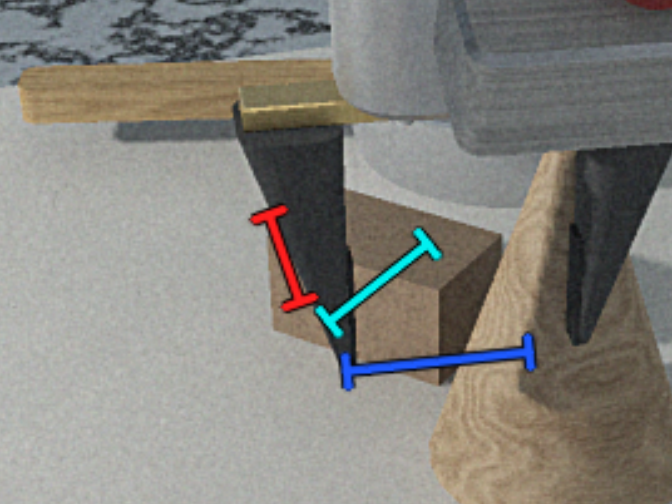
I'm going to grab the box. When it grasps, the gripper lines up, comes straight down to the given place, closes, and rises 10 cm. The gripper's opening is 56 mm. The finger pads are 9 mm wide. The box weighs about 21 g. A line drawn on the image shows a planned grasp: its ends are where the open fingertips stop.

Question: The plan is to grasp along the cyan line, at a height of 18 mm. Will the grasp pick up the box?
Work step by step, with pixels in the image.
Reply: Open fingertips: [329, 321] and [427, 243]
Way in: clear.
The fingers overlap it by 17 mm from their tips.
Width at the pads: 38 mm
Once gripped, the pads press on it head-on.
Weight: about 21 g
Center of mass: [385, 282], 2 mm horizontally from the middle of where it's gripped
The pads can hold that.
Answer: Yes
